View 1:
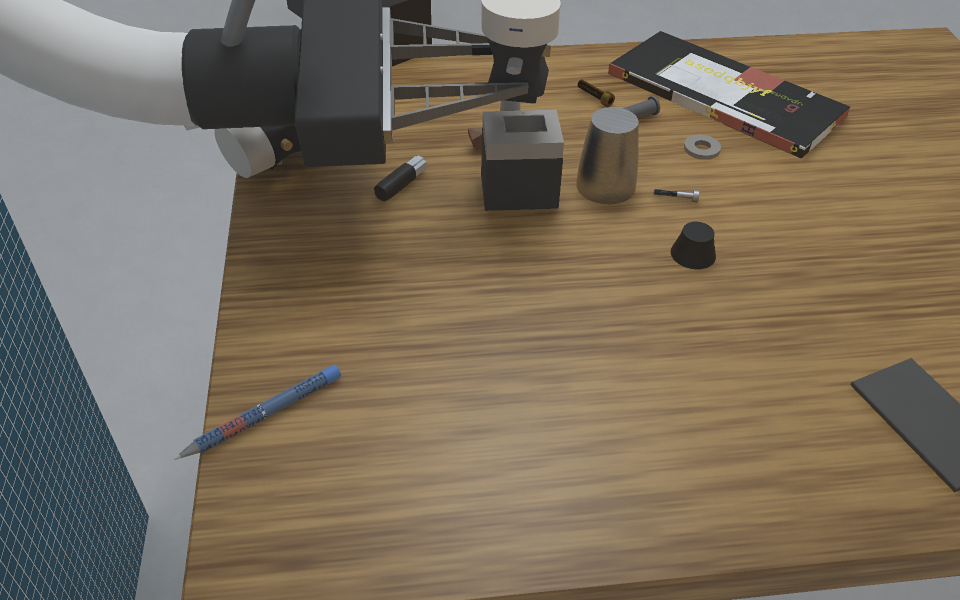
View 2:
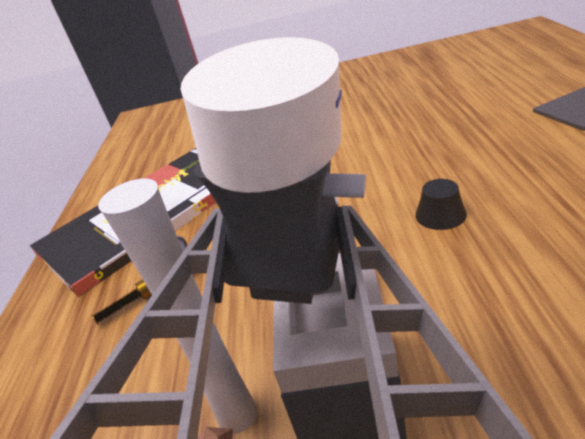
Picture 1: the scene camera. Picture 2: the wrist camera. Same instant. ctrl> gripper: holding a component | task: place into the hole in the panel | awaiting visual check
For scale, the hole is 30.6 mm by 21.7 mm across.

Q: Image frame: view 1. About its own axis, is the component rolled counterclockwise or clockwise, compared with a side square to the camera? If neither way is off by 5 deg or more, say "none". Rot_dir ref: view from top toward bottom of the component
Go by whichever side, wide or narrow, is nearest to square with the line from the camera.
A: clockwise
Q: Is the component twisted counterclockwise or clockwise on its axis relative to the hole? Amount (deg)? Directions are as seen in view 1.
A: 14 deg clockwise
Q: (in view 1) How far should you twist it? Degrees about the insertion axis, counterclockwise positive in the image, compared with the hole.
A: +14
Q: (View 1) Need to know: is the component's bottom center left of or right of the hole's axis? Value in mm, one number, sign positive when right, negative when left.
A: -6.7
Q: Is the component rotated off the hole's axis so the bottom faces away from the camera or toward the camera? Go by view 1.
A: away
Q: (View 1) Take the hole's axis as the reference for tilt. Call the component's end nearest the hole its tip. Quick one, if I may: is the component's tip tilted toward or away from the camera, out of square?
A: Away
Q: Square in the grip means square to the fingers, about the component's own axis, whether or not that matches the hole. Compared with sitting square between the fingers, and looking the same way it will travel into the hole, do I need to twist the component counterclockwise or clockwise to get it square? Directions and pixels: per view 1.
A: counterclockwise
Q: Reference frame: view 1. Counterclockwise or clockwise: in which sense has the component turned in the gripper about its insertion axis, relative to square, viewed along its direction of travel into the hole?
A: Clockwise
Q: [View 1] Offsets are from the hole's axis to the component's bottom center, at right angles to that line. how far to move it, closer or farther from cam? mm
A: closer, 5.0 mm
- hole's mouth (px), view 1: [525, 123]
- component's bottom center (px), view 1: [517, 93]
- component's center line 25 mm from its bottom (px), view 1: [518, 64]
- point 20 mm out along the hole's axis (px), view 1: [526, 100]
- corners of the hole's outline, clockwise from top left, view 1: [503, 115], [543, 114], [547, 131], [505, 132]
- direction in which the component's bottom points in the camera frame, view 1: [0.00, 0.64, 0.77]
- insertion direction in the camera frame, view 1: [-0.01, 0.71, 0.70]
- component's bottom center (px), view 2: [290, 272]
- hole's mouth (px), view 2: [315, 300]
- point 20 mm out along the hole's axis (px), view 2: [306, 264]
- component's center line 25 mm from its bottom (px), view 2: [283, 218]
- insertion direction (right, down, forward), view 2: [0.20, 0.79, 0.58]
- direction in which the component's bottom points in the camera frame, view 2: [0.10, 0.79, 0.60]
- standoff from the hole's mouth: 22.6 mm
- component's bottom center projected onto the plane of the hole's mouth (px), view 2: [302, 313]
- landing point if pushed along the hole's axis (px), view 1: [516, 119]
